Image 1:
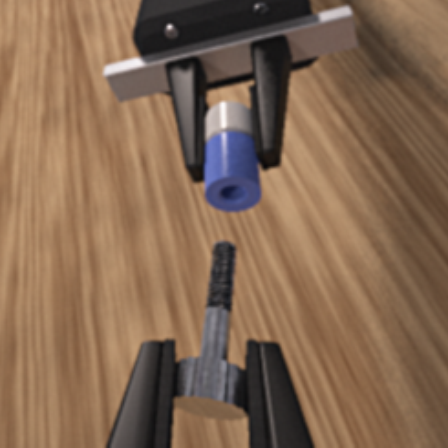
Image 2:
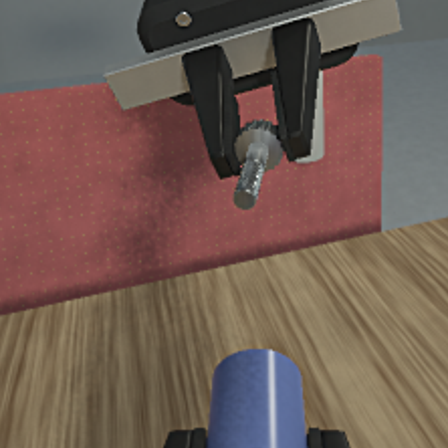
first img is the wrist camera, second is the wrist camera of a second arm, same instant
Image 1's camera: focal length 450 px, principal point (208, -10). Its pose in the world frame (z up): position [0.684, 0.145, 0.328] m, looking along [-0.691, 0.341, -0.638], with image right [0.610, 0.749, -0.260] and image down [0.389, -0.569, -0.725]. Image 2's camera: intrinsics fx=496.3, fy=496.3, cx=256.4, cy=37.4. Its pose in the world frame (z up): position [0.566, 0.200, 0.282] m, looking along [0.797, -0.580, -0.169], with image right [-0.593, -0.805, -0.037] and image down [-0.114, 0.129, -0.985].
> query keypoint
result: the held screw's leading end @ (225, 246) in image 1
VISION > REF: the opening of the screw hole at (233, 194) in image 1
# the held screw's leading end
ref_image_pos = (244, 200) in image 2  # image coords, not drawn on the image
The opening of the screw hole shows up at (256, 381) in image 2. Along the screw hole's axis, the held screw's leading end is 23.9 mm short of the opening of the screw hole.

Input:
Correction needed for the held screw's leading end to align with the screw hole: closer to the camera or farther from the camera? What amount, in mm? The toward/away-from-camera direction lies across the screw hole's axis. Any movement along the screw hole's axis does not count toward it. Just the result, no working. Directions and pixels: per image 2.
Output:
18 mm farther
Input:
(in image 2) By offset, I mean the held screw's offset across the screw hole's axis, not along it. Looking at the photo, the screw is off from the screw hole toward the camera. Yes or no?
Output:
Yes
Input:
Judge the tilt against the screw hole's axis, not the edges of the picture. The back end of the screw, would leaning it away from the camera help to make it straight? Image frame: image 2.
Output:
No
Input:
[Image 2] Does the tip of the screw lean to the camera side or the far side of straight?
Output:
It leans to the camera side, by 2.4°.
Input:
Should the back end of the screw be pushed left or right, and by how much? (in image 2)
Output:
Left, 8.6°
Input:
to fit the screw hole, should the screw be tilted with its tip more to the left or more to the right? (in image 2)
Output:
right
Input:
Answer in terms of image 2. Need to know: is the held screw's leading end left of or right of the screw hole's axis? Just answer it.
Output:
left
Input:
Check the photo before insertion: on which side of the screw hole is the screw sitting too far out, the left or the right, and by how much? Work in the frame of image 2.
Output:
The left, 3 mm
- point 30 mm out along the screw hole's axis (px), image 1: (238, 325)
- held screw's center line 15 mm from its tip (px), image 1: (216, 336)
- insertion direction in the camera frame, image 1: [0.01, -0.51, 0.86]
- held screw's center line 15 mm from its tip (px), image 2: (255, 160)
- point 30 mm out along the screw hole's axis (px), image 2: (256, 249)
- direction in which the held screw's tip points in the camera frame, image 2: [-0.15, 0.30, -0.94]
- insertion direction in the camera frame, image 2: [0.00, 0.34, -0.94]
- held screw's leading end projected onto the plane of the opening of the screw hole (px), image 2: (240, 299)
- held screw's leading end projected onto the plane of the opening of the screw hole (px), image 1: (222, 148)
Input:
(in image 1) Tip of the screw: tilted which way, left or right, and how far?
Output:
7.6° to the right
